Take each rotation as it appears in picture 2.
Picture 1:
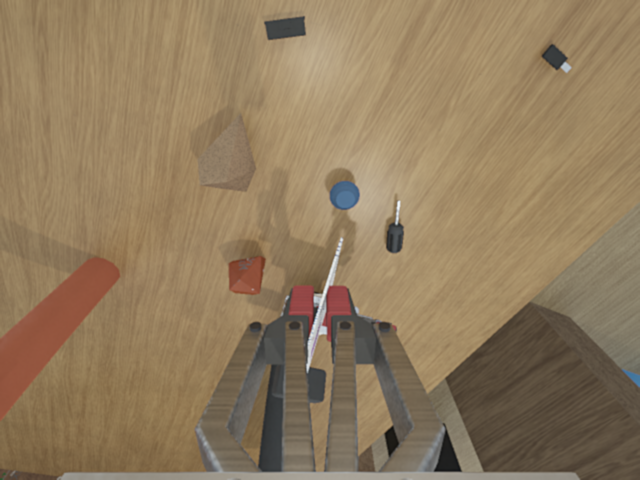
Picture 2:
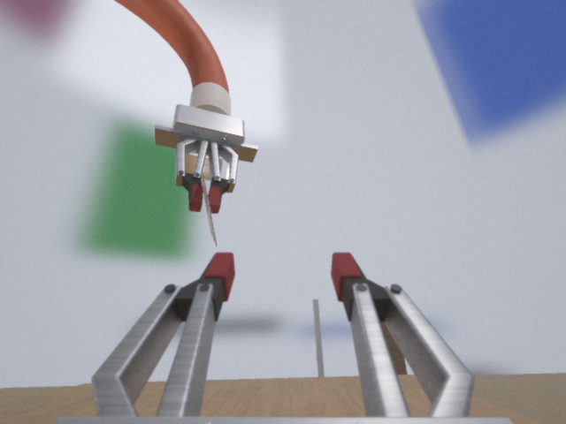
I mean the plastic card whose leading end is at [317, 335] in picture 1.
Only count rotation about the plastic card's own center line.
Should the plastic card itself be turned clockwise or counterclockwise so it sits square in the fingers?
clockwise
